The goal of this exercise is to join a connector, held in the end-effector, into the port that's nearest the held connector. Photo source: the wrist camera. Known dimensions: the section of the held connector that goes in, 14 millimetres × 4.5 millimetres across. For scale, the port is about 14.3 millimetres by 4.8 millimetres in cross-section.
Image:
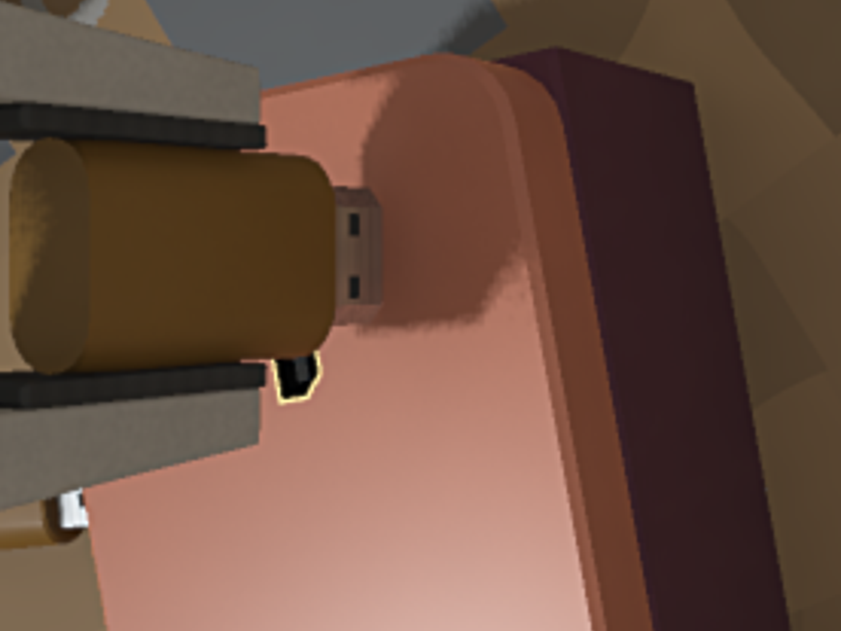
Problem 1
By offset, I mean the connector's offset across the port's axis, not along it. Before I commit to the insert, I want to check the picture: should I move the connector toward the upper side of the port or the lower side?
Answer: Move it toward the lower side in the picture.
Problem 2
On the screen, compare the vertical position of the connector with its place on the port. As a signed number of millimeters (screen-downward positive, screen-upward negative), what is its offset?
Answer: -6.9 mm
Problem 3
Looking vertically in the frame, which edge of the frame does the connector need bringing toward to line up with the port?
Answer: The bottom edge
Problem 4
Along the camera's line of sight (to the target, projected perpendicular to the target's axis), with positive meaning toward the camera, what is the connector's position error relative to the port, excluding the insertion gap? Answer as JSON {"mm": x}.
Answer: {"mm": 11.0}
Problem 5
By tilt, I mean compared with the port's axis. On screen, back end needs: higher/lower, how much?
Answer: Lower, 3°
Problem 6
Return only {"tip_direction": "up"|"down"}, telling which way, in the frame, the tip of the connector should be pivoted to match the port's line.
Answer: {"tip_direction": "up"}
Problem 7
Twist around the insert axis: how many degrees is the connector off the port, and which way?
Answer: 10°, clockwise
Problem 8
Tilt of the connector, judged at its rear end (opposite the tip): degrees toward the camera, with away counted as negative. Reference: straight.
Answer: -14°
